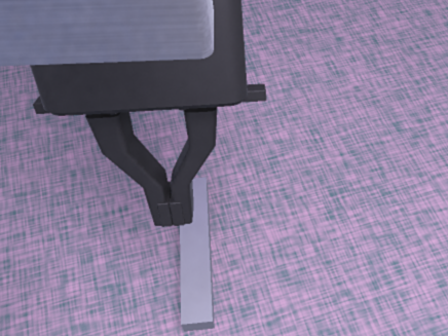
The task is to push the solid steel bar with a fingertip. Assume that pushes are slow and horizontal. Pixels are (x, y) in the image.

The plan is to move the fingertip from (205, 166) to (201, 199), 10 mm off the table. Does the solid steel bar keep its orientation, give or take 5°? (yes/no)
yes
